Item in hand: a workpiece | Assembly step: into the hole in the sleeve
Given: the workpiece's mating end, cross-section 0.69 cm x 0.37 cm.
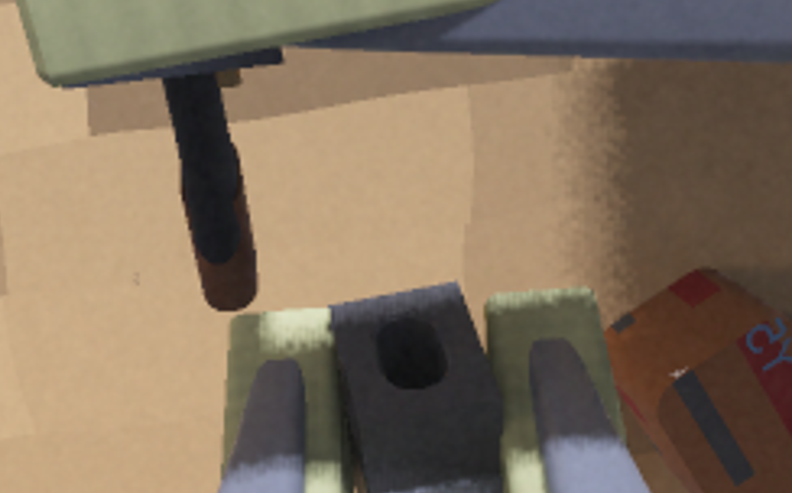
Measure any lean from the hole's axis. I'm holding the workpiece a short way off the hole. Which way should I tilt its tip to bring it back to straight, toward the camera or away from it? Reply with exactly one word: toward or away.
toward
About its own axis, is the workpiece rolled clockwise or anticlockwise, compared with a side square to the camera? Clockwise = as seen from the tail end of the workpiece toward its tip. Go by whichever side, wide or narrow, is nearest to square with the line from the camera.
Clockwise
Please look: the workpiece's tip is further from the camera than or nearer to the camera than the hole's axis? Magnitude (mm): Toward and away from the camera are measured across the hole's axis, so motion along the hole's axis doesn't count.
Nearer, 0.6 mm
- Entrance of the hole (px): [410, 349]
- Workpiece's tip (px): [230, 276]
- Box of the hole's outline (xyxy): [375, 315, 447, 385]
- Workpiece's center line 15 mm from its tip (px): [196, 105]
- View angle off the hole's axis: 48°
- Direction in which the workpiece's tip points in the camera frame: [0.09, 0.64, 0.77]
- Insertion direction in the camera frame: [0.12, 0.73, 0.67]
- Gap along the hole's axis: 9.7 mm
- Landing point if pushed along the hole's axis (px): [251, 378]
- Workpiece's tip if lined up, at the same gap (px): [401, 245]
